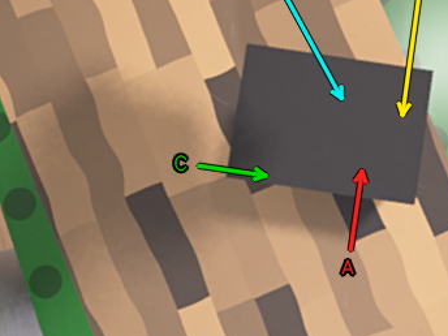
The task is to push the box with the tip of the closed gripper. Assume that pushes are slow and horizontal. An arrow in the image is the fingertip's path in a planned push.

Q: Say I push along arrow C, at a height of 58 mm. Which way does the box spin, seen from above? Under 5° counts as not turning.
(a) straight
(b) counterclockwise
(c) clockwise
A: b
